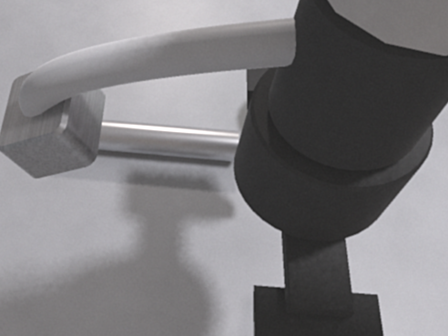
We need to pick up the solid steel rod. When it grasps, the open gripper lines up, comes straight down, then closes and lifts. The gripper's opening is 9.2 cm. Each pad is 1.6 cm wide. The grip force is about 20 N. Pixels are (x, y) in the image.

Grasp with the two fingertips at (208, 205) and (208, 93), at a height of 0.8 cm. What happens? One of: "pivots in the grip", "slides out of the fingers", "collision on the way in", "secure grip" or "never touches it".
secure grip
